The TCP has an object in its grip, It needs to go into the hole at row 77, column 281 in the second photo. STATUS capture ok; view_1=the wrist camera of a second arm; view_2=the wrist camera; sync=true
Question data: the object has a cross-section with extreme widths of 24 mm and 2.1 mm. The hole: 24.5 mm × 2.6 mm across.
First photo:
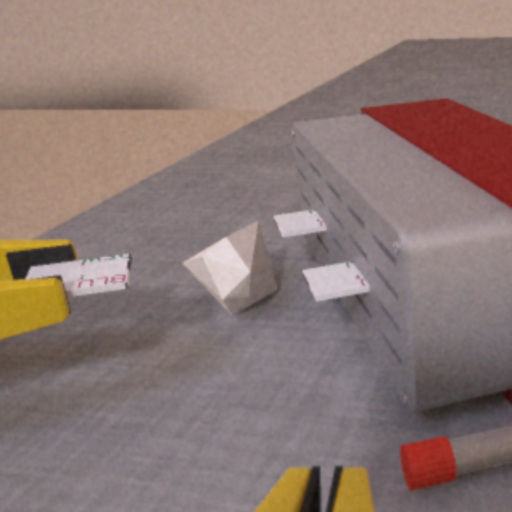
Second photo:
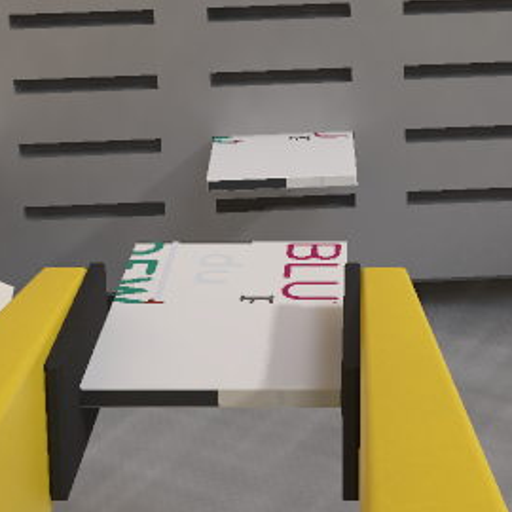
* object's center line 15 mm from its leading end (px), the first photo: (81,276)
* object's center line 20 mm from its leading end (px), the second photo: (224,334)
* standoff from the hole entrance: 77.8 mm

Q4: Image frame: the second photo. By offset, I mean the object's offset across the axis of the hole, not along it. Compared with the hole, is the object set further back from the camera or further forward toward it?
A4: Further forward

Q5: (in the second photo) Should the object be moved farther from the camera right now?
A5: Yes

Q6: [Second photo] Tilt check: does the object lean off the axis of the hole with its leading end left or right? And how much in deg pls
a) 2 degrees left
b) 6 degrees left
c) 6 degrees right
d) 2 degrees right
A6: d
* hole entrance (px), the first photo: (358,246)
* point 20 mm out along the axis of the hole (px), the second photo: (279,115)
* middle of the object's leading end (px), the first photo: (129,270)

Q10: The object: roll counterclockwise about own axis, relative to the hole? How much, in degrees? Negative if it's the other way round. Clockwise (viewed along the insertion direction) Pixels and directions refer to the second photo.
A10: -1
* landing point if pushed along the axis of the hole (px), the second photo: (262,54)
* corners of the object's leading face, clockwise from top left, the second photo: (137,240), (346,240), (346,258), (137,258)
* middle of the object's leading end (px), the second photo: (242,249)
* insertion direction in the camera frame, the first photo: [0.95, -0.18, 0.27]
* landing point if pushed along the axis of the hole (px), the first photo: (354,233)
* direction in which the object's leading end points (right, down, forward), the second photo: [0.00, -0.18, 0.98]
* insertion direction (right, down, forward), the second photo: [-0.04, -0.19, 0.98]
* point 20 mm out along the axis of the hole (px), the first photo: (303,255)

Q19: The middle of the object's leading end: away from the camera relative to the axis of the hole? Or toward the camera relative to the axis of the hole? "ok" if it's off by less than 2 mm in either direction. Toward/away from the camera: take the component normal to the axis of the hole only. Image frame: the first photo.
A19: ok

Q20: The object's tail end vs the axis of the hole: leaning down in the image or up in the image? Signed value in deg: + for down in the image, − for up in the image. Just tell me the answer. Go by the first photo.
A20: -1
